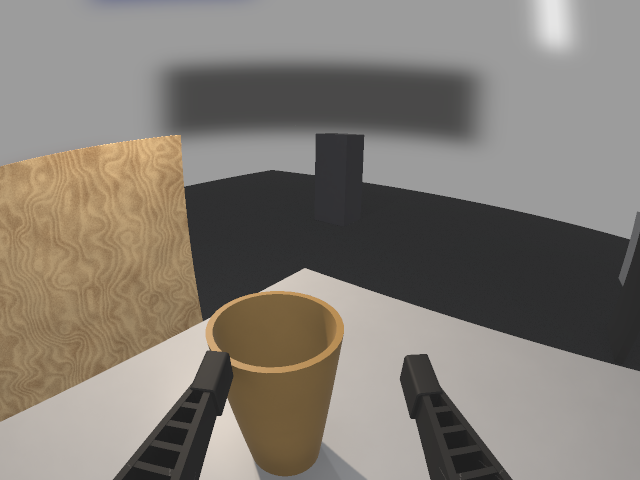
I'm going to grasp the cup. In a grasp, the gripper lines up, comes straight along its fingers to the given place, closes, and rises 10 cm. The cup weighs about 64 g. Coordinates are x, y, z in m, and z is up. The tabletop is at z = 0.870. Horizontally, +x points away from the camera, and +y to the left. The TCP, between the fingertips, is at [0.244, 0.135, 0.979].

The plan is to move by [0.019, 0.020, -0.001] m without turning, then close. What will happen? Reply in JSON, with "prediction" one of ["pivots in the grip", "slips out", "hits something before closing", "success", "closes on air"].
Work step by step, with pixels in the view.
Open fingertips: [200, 335] and [349, 342]
Their height above the table: 0.108 m
Way in: clear.
The fingers overlap it by 0.023 m from their tips.
Width at the pads: 0.061 m
Once gripped, the pads press on it about 20° from head-on.
Weight: about 64 g
Center of mass: [280, 400]
The pads can hold that.
Answer: {"prediction": "success"}
